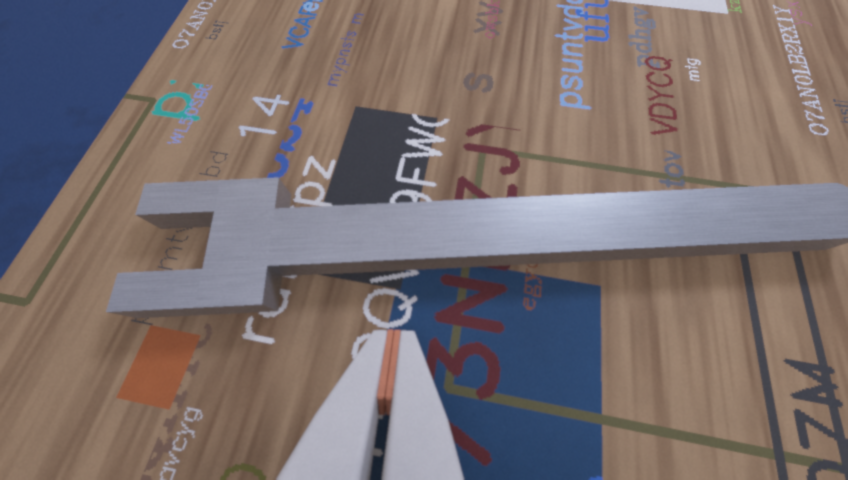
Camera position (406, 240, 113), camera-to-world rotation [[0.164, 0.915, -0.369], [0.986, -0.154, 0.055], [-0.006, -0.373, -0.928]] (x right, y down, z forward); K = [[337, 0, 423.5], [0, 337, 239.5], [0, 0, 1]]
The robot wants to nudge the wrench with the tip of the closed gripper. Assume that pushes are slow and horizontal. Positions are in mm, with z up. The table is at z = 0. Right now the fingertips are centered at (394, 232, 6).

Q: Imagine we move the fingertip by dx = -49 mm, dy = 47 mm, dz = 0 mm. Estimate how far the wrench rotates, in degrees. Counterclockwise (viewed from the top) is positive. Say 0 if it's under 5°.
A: 0
